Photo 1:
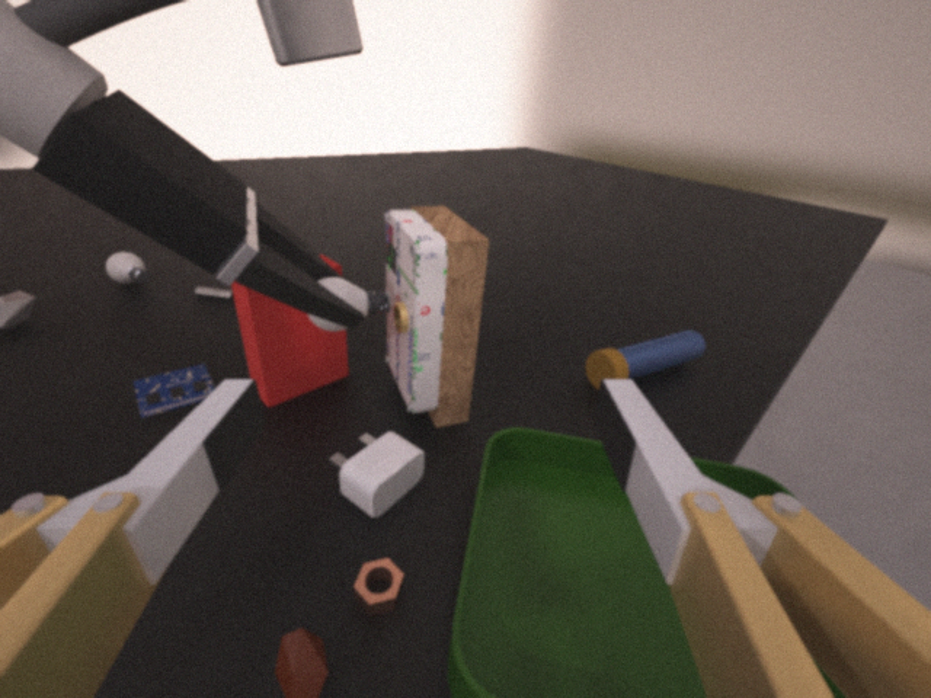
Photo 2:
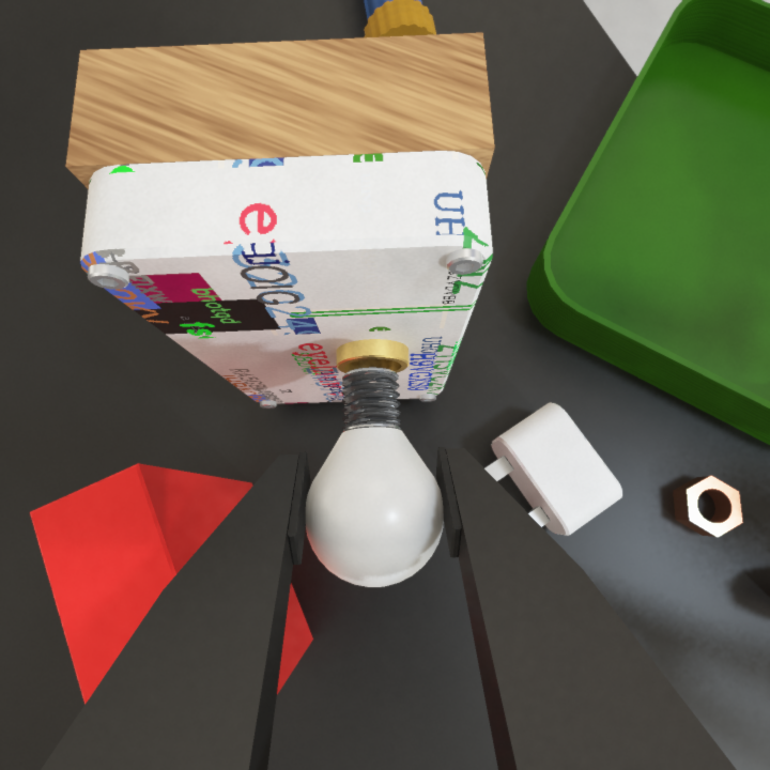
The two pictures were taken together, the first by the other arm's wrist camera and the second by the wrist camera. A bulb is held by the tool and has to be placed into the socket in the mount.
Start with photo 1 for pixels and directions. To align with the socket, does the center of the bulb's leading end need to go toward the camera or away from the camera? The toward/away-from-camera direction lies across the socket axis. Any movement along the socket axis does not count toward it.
Away
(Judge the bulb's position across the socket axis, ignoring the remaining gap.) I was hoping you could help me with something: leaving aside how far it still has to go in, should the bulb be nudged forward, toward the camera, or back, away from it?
back
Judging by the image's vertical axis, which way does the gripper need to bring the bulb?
Down
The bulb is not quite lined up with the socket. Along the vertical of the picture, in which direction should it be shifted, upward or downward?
Downward
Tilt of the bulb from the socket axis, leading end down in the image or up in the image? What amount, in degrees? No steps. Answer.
Down, 2°
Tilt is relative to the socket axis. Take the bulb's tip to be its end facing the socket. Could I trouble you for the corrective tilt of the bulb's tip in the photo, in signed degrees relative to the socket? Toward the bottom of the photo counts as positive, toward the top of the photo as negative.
-2°
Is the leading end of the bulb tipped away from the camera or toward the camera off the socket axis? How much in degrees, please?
Away, 1°
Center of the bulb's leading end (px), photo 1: [388, 301]
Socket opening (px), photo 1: [397, 318]
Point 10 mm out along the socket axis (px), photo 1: [381, 319]
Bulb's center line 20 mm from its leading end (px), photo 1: [354, 303]
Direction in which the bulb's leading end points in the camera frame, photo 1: [0.92, -0.10, 0.39]
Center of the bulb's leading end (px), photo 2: [370, 375]
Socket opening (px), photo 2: [372, 367]
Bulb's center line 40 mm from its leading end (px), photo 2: [375, 550]
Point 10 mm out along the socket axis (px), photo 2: [374, 404]
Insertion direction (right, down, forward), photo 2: [-0.04, -0.97, 0.23]
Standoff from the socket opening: 5.5 mm
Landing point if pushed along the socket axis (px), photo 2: [369, 353]
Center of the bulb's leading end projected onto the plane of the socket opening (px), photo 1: [397, 300]
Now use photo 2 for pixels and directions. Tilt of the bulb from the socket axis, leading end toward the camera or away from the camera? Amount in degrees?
Away, 2°
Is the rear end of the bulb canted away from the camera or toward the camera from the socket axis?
Toward
